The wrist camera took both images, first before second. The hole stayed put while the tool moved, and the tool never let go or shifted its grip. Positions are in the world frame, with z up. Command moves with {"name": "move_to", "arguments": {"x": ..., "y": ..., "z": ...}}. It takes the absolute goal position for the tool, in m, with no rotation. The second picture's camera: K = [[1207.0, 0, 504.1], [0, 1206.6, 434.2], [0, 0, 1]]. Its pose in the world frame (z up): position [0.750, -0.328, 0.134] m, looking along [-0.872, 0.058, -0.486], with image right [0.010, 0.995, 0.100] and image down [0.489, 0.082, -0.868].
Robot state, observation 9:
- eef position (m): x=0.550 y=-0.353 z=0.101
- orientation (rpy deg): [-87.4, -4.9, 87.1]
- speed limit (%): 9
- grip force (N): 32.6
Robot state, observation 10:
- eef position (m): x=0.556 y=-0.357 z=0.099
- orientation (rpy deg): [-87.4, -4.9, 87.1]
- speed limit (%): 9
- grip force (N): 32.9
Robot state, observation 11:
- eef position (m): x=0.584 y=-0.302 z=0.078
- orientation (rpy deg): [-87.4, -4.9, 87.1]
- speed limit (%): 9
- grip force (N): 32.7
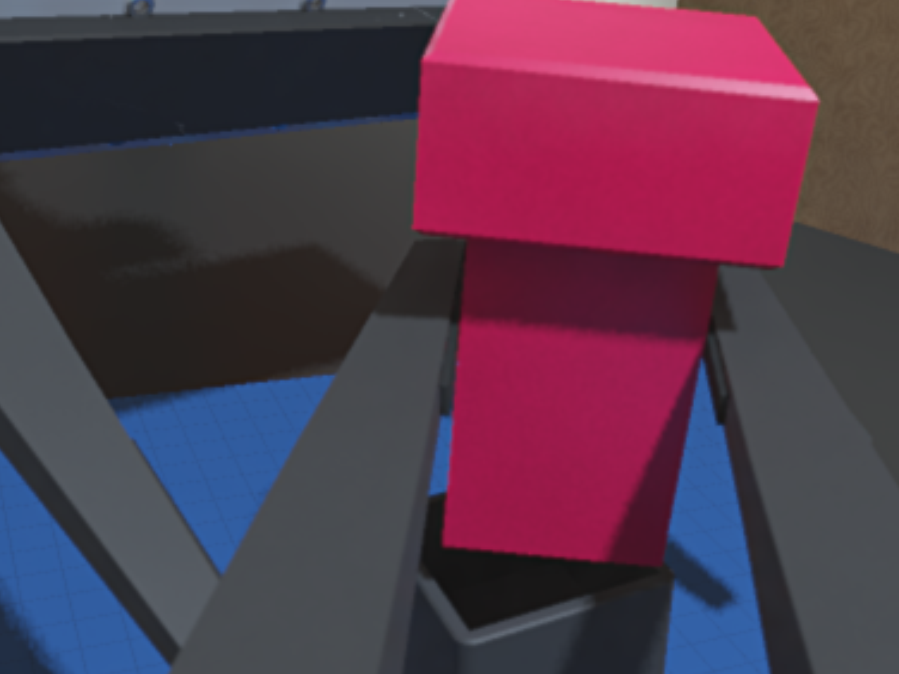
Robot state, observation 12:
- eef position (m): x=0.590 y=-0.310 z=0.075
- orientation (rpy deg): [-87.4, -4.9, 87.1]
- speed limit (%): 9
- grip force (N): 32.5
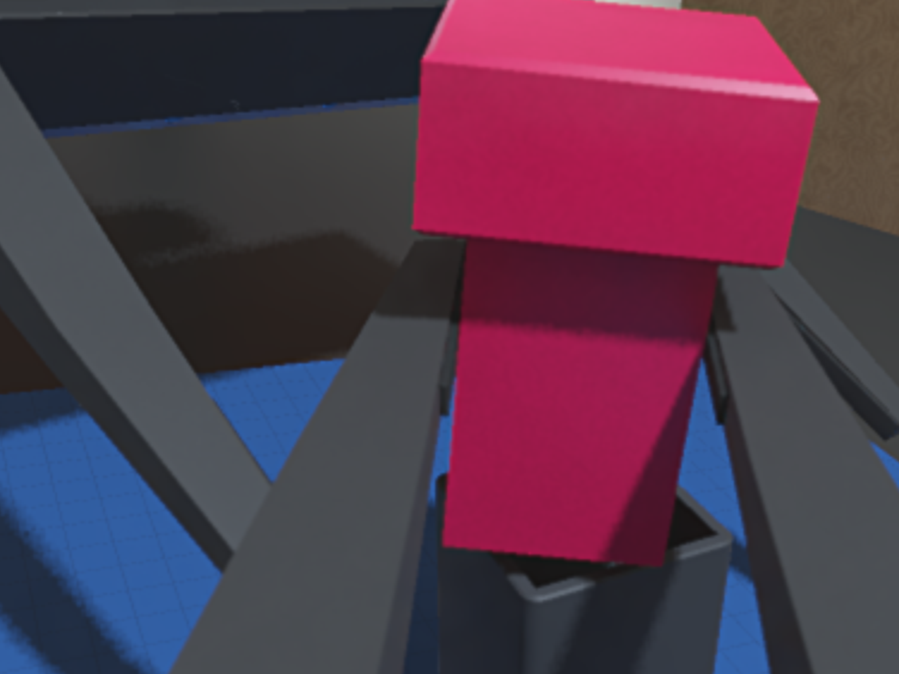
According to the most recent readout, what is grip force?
32.5 N

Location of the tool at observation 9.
x=0.550 y=-0.353 z=0.101
